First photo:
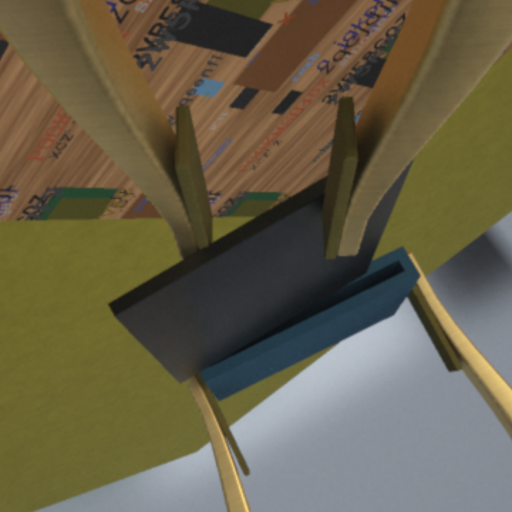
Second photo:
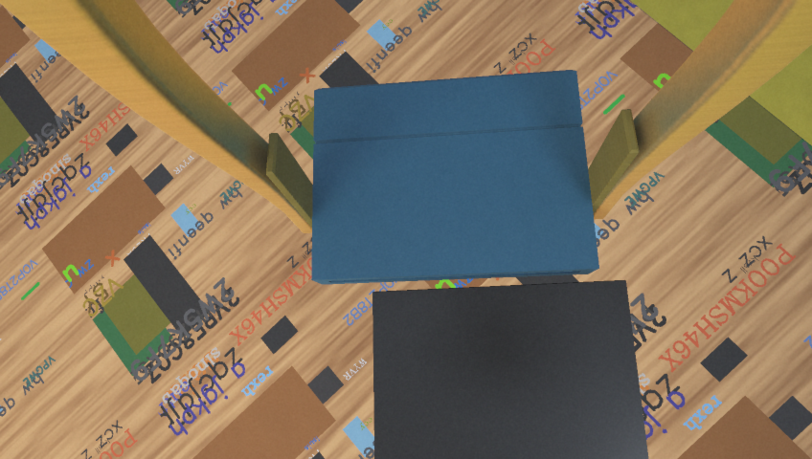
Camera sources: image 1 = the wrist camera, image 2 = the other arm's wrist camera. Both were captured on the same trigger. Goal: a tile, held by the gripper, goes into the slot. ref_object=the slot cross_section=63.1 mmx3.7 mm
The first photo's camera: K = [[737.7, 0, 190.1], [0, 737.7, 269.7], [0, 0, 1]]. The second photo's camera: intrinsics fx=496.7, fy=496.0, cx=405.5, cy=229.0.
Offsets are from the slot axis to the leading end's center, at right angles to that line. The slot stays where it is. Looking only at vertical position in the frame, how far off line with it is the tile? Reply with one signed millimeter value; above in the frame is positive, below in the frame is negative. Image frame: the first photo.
-3.6 mm
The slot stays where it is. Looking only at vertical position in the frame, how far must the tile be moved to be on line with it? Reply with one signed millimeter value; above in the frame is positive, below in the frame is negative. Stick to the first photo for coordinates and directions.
+3.6 mm
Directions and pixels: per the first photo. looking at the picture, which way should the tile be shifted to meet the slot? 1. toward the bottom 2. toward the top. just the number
2
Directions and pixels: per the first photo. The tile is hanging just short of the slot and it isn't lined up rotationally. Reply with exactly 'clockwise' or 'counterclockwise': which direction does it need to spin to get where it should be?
clockwise
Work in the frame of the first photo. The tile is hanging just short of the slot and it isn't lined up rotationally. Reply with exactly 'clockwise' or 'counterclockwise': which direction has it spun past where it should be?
counterclockwise
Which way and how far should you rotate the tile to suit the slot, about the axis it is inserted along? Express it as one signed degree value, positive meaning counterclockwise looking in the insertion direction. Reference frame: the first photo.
-4.5°
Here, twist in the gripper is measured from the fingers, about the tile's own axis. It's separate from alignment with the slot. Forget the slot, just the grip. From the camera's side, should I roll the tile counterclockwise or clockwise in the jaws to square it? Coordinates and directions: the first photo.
clockwise
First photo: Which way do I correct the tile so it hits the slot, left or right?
right
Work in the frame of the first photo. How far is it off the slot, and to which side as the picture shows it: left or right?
9.8 mm to the left
